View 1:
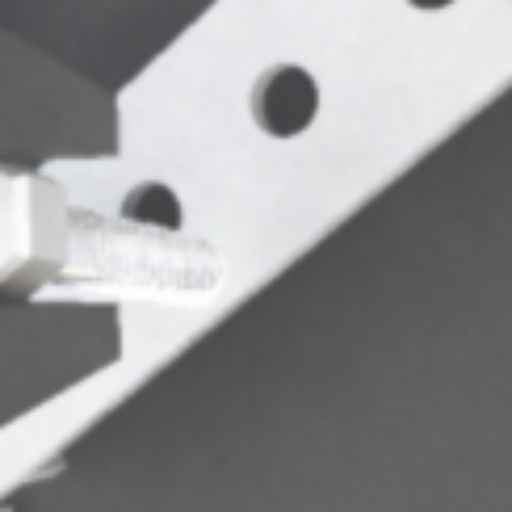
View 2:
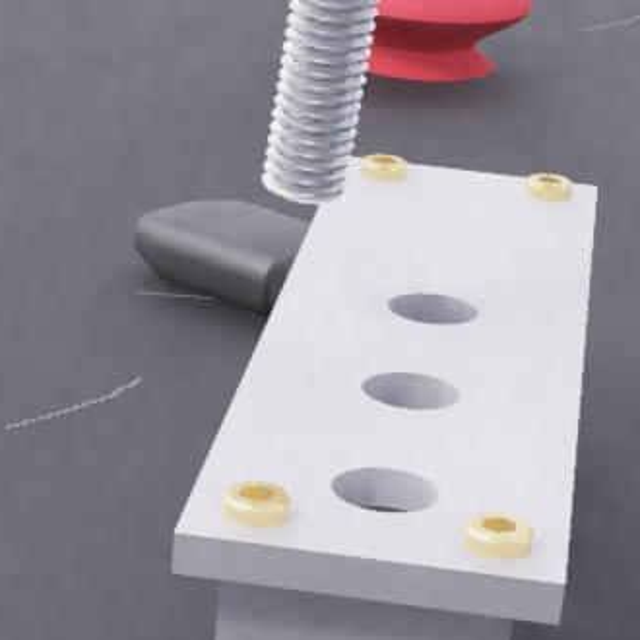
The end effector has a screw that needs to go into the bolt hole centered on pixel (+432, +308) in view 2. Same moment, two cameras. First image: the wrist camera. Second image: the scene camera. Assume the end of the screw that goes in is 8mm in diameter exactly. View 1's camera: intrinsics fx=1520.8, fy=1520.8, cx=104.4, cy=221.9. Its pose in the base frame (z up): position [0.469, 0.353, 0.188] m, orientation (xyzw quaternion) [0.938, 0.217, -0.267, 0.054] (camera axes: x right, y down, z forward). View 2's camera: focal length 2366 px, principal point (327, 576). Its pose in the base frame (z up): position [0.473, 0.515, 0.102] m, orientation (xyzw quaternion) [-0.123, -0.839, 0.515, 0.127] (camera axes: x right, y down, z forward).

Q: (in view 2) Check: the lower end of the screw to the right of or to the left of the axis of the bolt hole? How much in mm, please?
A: Left, 13.4 mm
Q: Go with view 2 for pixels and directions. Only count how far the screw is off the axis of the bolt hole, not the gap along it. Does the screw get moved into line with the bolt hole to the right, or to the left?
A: right
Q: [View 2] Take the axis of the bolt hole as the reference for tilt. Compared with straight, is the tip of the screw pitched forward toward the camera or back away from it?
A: The tip is pitched back away from the camera.
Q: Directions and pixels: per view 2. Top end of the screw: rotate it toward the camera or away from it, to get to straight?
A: Away
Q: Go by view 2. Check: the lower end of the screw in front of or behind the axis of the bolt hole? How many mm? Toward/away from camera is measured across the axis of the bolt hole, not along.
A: In front, 5.3 mm
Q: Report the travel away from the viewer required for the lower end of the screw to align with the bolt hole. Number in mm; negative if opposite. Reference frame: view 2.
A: +5.3
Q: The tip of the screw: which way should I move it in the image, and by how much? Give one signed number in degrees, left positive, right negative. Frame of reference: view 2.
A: -4.7°
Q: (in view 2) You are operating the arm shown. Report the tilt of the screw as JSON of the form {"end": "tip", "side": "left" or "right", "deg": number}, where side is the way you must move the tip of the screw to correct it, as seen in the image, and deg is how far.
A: {"end": "tip", "side": "right", "deg": 4.7}
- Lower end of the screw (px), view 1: (195, 272)
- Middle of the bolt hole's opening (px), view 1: (150, 216)
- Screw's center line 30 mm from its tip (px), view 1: (47, 242)
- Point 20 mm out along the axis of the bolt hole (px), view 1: (61, 213)
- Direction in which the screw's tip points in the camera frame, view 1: [0.52, 0.13, 0.85]
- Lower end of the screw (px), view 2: (303, 188)
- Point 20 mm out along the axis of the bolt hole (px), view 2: (455, 107)
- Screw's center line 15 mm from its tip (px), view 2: (329, 33)
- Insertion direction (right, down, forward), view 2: [-0.09, 0.89, 0.44]
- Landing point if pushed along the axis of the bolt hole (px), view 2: (292, 313)
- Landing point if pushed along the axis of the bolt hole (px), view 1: (244, 271)
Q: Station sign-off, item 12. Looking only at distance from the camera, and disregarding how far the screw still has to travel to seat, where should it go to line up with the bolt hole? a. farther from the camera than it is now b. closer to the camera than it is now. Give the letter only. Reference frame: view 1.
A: a
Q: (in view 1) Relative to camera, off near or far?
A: Near
